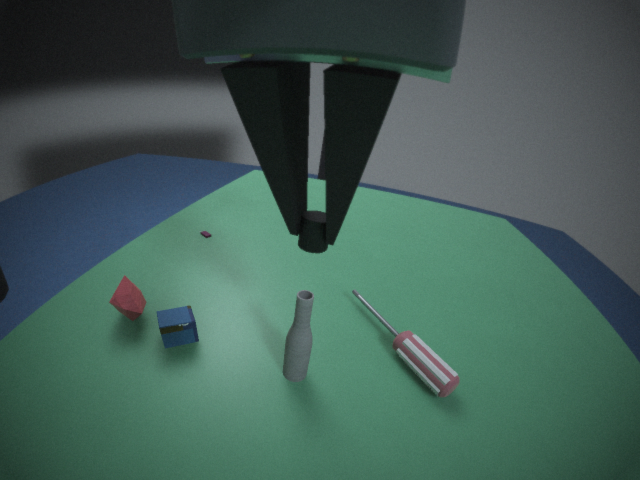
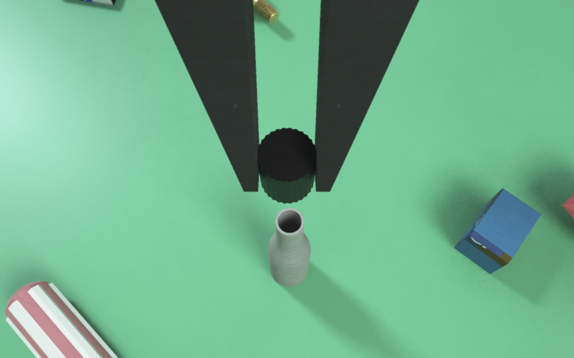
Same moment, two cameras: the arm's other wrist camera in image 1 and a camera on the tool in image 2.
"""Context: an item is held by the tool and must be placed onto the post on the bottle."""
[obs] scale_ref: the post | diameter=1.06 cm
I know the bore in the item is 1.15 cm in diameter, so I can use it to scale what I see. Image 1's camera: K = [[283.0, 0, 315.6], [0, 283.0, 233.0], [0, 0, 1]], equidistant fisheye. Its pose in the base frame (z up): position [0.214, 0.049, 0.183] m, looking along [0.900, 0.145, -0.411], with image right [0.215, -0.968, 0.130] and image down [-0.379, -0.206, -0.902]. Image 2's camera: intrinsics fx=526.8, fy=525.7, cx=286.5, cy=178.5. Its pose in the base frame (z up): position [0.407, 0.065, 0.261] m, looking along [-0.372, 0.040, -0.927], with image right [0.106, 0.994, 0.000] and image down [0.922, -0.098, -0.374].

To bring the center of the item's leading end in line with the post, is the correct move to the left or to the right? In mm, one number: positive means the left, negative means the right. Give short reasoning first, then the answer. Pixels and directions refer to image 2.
Lower end at (287, 178), post at (289, 221)
Gap along the axis ≈ 35.2 mm
Pushed straight on, it lands at (287, 214)
Its miss has a component of 2.4 px to the left
Scale that way ≈ 2.75 px/mm
Offset = 2.4 / 2.75 = 0.9 mm
So: -0.9
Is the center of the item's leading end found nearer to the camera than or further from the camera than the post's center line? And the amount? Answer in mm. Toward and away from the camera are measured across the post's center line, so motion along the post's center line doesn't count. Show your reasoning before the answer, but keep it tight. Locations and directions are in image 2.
Image 2: lower end at (287, 178), post at (289, 221)
Image 1: lower end at (312, 246), post at (305, 294)
Let g be the gap along the axis, d the offset away from image 2's camera, and s the offset to the right in image 2
s ≈ -0.9 mm
In image 2 it looks 13.0 mm out along the axis: 0.3 g + 0.95 d + 0.01 s = 13.0
In image 1 it looks 26.5 mm out along the axis: 0.8 g - 0.58 d + 0.17 s = 26.5
Solving: g = 35.2 mm, d = 2.6 mm
So: 2.6 mm further
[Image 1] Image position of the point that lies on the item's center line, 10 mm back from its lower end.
(315, 229)
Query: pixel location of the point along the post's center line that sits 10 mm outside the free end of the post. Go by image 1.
(307, 281)
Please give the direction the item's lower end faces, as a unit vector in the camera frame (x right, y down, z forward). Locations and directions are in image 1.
[-0.14, 0.90, 0.41]
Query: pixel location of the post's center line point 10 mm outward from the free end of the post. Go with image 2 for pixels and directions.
(289, 212)
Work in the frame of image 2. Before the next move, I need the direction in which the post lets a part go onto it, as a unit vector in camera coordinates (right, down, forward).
[0.00, 0.37, 0.93]
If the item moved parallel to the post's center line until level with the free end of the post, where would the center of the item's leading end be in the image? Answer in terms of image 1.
(305, 297)
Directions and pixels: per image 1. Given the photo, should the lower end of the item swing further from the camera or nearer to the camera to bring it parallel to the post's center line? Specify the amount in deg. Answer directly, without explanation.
0°
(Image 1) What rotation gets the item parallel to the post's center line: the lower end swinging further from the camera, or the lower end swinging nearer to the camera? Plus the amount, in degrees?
0°
